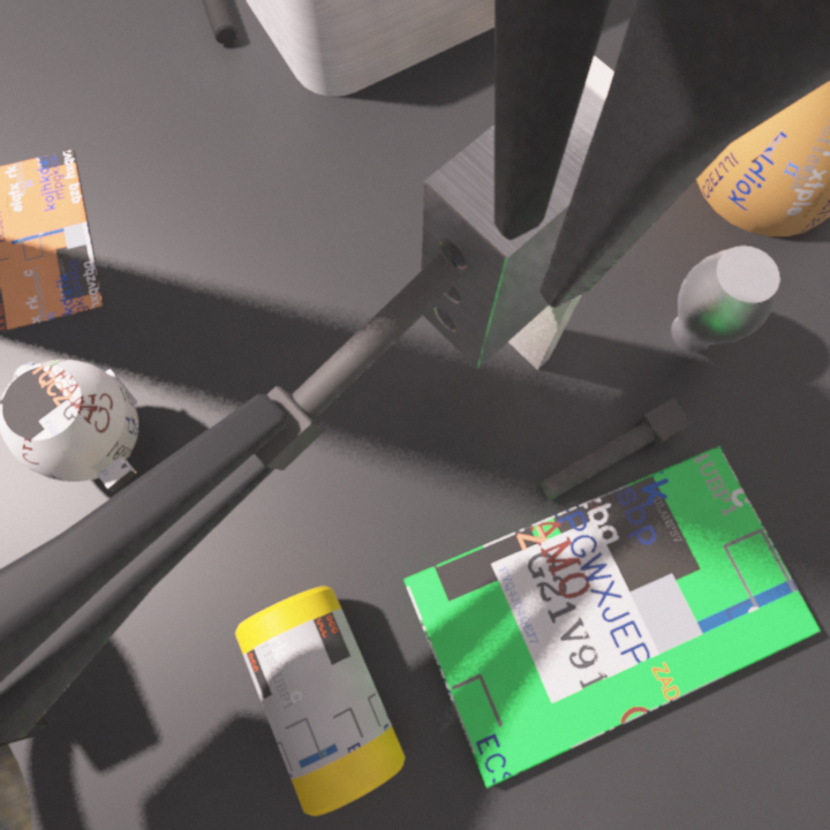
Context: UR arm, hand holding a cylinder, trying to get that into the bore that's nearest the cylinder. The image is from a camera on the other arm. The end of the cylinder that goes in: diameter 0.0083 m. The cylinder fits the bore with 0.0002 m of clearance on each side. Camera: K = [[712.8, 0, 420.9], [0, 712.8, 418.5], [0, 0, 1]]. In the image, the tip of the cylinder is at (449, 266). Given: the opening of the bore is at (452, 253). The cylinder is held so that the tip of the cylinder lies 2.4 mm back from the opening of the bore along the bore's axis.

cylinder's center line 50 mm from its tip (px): (306, 403)
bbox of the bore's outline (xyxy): [440, 239, 464, 267]
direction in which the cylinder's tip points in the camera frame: [0.72, -0.70, 0.03]
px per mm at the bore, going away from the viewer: 1.5
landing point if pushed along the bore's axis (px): (456, 260)
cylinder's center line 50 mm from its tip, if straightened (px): (298, 394)

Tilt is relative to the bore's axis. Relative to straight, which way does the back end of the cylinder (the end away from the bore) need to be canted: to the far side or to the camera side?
Camera side

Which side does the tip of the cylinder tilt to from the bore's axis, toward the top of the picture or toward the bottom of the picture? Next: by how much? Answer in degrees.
up, 3.6 deg

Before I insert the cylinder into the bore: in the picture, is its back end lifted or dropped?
Dropped

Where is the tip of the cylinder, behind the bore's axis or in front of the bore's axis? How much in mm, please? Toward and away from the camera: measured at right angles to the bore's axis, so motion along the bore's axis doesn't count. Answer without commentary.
behind, 1 mm

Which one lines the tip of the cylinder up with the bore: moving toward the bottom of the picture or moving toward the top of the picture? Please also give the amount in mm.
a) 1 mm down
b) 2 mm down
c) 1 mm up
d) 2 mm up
d
